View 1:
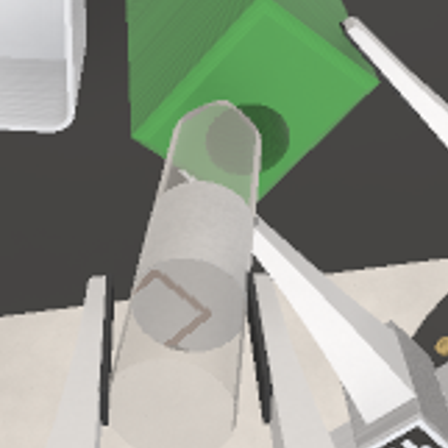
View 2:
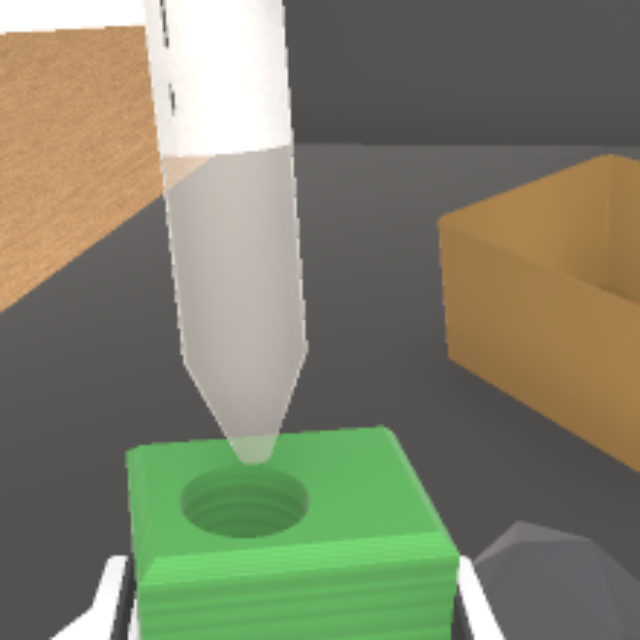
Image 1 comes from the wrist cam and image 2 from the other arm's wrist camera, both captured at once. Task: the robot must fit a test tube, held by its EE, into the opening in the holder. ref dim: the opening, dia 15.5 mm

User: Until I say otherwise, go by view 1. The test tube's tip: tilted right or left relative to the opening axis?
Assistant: Right
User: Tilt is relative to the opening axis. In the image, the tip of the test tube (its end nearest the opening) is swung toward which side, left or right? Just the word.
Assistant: right
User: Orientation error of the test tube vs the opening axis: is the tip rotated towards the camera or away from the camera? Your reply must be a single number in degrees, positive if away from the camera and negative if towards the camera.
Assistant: 6
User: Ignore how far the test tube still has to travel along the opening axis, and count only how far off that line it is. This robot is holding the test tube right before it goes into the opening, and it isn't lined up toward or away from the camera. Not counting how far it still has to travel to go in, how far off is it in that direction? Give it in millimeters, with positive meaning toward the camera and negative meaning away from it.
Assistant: +7.9 mm
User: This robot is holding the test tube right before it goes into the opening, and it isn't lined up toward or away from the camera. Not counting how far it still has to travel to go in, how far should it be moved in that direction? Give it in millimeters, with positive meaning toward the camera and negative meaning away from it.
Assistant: -7.9 mm
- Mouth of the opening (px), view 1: [247, 140]
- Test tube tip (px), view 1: [222, 109]
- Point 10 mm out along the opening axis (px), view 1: [254, 170]
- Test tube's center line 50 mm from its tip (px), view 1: [193, 274]
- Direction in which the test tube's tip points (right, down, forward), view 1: [0.15, -0.49, 0.86]
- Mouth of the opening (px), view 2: [244, 499]
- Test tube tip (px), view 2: [254, 458]
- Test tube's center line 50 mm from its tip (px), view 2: [215, 35]
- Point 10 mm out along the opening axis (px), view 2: [244, 426]
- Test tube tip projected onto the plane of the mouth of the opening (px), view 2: [254, 461]
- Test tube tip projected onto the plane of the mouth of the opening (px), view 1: [222, 107]
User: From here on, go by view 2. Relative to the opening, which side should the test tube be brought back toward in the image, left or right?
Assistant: Left
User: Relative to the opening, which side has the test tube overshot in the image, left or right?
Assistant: Right
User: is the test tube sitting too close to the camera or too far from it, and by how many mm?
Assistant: too far from the camera, 8.5 mm
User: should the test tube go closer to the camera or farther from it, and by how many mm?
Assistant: closer to the camera, 8.5 mm
